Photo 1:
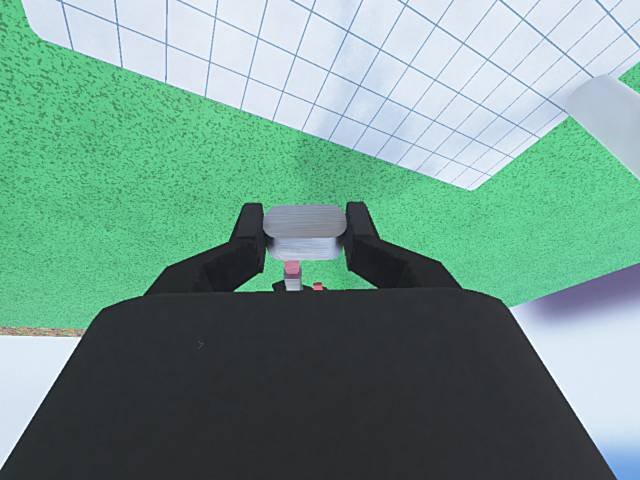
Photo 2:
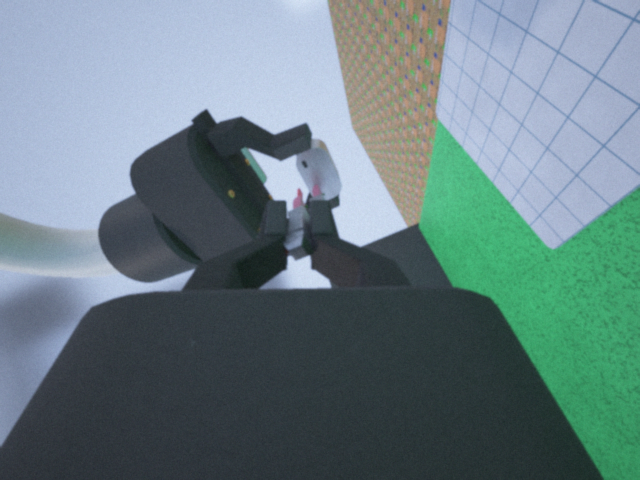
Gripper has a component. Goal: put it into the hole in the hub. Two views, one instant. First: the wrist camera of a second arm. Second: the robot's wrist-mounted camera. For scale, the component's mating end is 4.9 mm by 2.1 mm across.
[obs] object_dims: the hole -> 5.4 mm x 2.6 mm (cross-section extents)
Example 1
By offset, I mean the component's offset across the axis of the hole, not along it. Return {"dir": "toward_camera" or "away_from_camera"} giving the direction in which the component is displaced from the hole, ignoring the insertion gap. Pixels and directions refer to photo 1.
{"dir": "toward_camera"}

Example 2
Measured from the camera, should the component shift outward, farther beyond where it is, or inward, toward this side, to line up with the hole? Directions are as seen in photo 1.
Outward

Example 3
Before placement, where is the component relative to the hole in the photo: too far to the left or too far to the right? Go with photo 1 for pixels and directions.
It's too far to the left.

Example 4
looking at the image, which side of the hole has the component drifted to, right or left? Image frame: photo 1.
left

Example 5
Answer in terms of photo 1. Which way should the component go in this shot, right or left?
It should go right.
